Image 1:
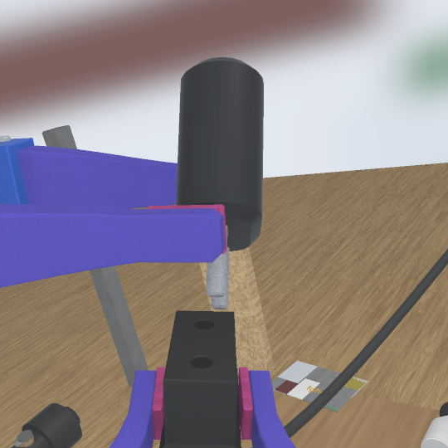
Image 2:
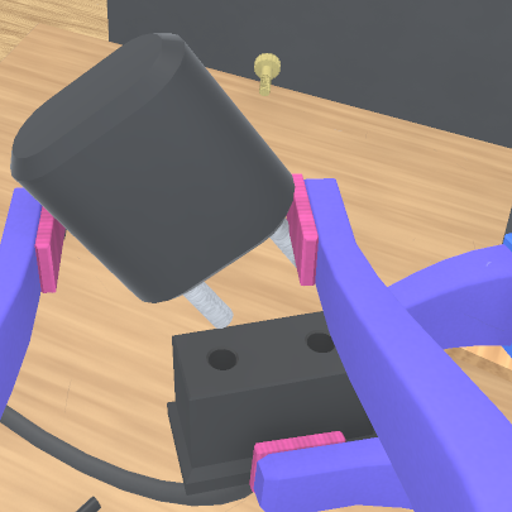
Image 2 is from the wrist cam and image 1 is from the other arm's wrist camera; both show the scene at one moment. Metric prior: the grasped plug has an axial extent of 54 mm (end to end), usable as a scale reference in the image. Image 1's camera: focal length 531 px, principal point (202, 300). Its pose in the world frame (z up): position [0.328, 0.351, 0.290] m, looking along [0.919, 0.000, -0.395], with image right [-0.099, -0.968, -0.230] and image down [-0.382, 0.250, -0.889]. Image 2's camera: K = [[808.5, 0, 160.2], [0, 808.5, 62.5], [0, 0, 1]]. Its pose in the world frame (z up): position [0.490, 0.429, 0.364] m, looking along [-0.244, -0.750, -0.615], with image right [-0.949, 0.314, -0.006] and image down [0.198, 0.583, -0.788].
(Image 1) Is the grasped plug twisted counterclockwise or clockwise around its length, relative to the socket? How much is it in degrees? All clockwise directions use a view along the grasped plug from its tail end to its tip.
Clockwise, 3°

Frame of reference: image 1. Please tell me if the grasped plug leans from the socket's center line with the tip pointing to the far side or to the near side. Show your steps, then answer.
If it were straight, the grasped plug would be seen about 65° from end-on
It's seen about 99° from end-on
Its tail end leans 99 - 65 = 34° to the far side, so its tip points to the near side
Answer: Near side

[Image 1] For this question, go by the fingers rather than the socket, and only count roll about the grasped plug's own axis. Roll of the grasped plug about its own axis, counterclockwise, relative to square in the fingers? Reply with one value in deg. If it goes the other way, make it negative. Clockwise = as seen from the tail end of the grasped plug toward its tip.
9

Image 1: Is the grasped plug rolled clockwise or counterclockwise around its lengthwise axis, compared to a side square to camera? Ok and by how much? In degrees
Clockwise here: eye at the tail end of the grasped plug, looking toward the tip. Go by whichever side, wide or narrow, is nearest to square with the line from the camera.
Clockwise, 3°

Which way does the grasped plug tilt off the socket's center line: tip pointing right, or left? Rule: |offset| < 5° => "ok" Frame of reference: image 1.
ok
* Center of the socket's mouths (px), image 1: (202, 341)
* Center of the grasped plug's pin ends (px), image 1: (217, 302)
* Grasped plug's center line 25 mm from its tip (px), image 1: (220, 201)
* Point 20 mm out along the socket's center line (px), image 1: (203, 264)
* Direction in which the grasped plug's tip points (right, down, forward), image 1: [-0.03, 0.99, -0.16]
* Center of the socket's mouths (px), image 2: (272, 349)
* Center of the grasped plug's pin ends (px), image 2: (266, 292)
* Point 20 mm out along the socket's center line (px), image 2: (273, 263)
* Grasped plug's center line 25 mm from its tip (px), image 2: (189, 208)
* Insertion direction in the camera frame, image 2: [0.05, 0.91, 0.42]
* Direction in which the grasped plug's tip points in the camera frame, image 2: [0.58, 0.70, 0.42]
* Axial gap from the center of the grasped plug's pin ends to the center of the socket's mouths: 10.4 mm
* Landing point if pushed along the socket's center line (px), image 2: (266, 336)
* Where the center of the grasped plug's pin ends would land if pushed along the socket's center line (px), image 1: (217, 341)

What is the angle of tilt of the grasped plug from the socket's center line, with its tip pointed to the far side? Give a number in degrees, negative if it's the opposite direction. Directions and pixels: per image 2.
11

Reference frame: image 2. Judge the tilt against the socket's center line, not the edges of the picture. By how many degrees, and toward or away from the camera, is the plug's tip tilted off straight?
11 degrees, away from the camera.
